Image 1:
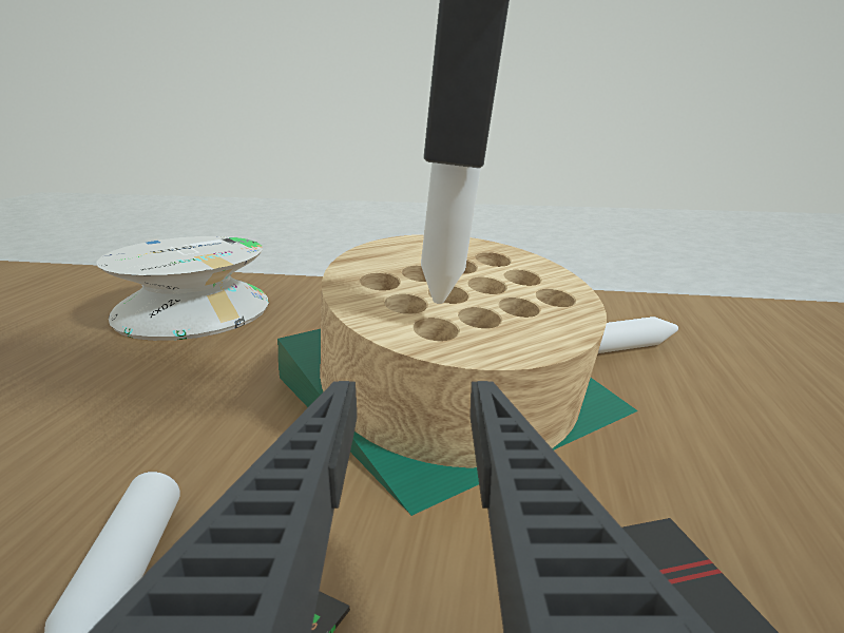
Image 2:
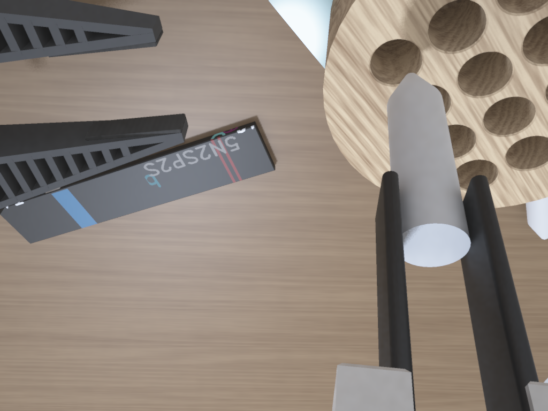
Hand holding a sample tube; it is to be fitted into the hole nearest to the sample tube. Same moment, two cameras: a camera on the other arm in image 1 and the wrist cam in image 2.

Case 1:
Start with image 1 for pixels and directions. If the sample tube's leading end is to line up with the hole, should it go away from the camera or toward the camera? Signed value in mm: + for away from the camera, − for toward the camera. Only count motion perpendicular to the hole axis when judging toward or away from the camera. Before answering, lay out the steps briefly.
Image 1: tip at (438, 301), hole at (435, 327)
Image 2: tip at (411, 78), hole at (396, 63)
Let g be the gap along the axis, d the offset away from image 1's camera, and s the offset to the right in image 1
s ≈ -0.5 mm
In image 1 it looks 12.3 mm out along the axis: 0.86 g + 0.51 d = 12.3
In image 2 it looks 5.2 mm across the axis (right is positive): 0.97 d - 0.23 s = 5.2
Solving: g = 11.2 mm, d = 5.2 mm
=> -5.2
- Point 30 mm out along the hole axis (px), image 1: (443, 269)
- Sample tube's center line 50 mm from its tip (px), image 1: (452, 196)
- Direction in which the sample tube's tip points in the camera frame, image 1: [-0.10, 0.86, 0.49]
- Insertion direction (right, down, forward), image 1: [-0.10, 0.86, 0.49]
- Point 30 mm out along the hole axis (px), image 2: (399, 107)
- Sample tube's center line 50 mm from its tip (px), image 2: (421, 164)
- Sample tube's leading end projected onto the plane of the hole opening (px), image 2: (409, 62)
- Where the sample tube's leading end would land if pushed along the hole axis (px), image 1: (435, 322)
